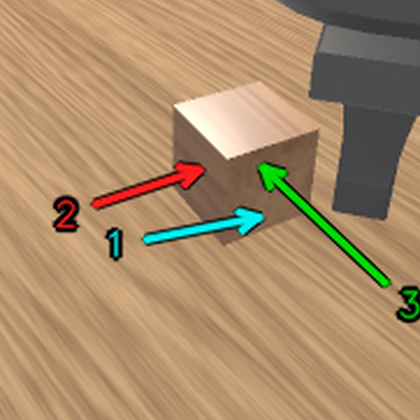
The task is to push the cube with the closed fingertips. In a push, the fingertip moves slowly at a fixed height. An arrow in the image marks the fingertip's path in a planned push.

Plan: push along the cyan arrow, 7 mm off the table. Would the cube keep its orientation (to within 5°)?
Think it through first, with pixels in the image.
The push goes from [146, 239] to [258, 217].
In the image, it goes mostly right.
The center of mass is at [242, 159]. Projected to the push's height, it's at [241, 178].
The push's line passes below the center of mass.
Pushing right, below the center of mass, turns it counterclockwise.
Answer: No.
